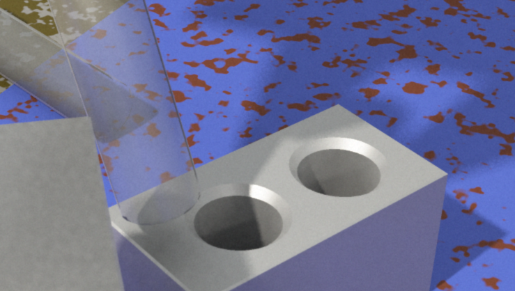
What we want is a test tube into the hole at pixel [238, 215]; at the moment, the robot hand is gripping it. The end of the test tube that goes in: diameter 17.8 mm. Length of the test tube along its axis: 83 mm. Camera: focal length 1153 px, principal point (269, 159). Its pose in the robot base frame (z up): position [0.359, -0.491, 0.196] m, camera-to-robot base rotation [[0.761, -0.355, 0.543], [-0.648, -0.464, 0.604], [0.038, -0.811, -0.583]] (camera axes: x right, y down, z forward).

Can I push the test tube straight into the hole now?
Not yet. Tilt the test tube's back end 14.6° to the right and 7.0° toward the viewer, pivoting on its lower end. Shift the test tube 16.5 mm to the right and 5.0 mm away from the viewer. Then push it straight in.
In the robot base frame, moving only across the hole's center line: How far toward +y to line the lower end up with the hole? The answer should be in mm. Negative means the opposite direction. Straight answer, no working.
-6.2
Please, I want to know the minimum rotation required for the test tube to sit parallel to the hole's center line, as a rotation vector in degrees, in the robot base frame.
[14, 7, 0]
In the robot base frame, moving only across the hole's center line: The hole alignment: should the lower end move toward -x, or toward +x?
+x
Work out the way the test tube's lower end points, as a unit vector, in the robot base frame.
[0.13, -0.25, -0.96]
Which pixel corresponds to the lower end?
(161, 203)
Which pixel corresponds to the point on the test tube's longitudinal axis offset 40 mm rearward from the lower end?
(107, 33)
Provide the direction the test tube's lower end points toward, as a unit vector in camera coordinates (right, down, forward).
[0.22, 0.85, 0.48]
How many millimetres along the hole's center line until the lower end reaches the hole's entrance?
7.2 mm
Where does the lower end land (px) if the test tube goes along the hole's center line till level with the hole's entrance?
(162, 230)
